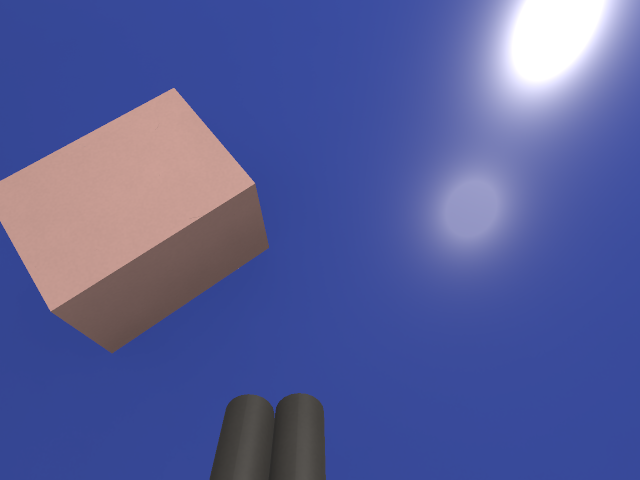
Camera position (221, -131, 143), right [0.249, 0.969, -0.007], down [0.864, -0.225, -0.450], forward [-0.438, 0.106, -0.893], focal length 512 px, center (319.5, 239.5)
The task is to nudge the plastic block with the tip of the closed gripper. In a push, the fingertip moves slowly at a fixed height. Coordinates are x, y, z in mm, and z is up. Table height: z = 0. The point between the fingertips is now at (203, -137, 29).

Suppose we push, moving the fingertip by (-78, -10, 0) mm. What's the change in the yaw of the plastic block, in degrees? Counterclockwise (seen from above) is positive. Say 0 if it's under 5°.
50

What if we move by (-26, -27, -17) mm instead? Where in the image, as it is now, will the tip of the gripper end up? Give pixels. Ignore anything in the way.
(156, 351)

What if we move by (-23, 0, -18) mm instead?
(263, 339)

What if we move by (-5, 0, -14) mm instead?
(275, 405)
